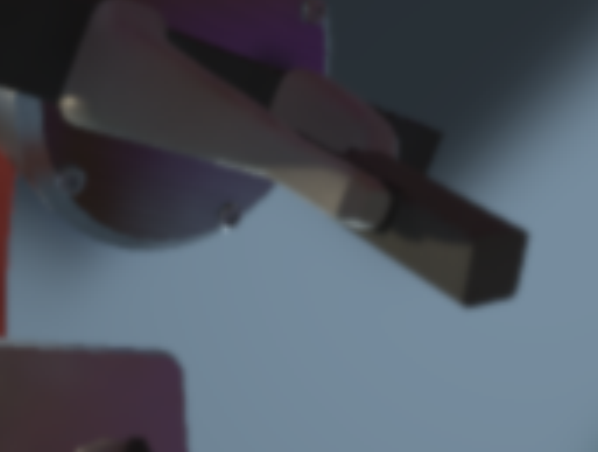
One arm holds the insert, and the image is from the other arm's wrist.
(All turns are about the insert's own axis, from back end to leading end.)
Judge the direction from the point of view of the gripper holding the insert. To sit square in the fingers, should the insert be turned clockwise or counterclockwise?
counterclockwise
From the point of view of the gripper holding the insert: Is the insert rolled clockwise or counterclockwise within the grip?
clockwise
